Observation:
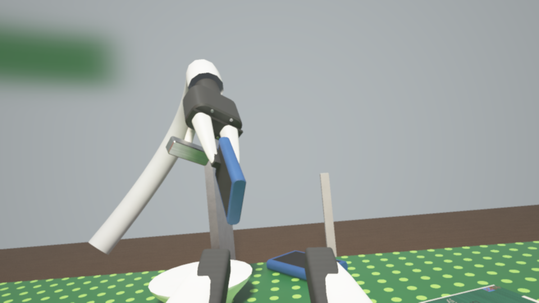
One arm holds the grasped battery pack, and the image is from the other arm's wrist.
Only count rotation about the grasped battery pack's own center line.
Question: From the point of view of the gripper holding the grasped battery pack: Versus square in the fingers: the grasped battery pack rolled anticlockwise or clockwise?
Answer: Clockwise
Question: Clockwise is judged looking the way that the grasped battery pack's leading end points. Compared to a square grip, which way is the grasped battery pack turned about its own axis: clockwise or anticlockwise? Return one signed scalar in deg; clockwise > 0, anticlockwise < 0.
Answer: +25
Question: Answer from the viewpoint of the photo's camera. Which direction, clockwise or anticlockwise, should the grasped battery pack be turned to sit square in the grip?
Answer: Clockwise
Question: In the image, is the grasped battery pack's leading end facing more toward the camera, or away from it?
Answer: Toward
